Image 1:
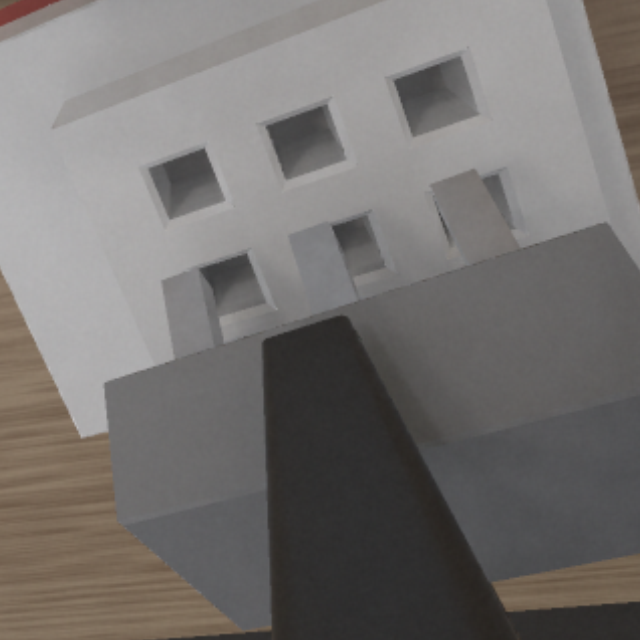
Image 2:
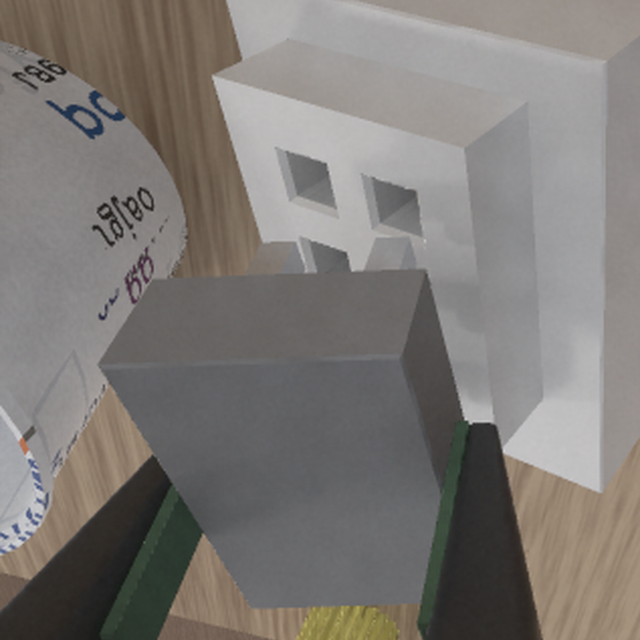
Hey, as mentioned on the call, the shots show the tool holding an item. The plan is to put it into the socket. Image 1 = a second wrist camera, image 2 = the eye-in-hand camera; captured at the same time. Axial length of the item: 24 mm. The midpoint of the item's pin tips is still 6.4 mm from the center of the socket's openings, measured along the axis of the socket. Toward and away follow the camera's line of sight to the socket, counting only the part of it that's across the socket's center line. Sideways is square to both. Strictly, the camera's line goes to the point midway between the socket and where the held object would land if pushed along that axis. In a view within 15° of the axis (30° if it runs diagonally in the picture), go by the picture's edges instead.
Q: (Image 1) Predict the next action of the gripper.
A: Tilt the item's back end 27° closer to the camera, pivoting on its leading end. Roll it 4° clockwise, as seen from its back end. Move the item 2.1 mm right and 4.7 mm closer to the camera. Then slide it straight in.
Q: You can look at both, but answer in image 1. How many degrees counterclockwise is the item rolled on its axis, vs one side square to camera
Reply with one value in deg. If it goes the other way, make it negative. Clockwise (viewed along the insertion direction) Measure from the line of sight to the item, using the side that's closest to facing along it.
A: 5
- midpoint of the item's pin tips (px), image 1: [333, 277]
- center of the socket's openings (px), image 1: [327, 200]
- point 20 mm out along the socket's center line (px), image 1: [368, 293]
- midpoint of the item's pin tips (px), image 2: [368, 337]
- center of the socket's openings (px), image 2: [368, 282]
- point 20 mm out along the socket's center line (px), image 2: [244, 383]
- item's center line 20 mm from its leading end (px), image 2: [324, 472]
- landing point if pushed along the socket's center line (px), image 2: [402, 307]
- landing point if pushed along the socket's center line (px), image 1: [323, 249]
